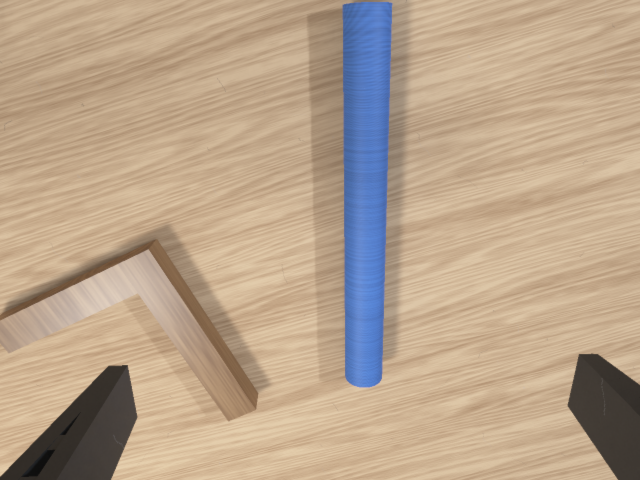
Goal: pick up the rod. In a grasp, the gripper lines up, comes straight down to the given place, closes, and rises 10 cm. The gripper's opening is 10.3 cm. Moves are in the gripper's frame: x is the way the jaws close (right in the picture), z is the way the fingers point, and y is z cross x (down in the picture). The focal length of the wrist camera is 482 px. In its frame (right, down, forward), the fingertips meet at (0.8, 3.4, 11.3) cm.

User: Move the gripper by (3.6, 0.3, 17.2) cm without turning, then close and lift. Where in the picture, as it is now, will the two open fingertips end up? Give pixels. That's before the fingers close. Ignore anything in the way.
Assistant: (299, 195) and (479, 192)

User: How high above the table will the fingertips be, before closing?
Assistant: 0.6 cm

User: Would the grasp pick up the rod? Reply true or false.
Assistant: true

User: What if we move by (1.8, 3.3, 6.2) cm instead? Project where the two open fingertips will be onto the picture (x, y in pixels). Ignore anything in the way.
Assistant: (249, 354) and (520, 348)

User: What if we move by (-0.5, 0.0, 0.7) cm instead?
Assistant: (120, 373) and (537, 362)

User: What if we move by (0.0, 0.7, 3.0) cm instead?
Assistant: (169, 344) and (517, 336)

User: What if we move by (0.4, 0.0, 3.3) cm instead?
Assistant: (184, 317) and (529, 309)

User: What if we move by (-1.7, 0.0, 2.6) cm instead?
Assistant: (103, 332) and (467, 324)

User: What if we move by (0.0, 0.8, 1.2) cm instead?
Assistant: (152, 385) and (544, 375)
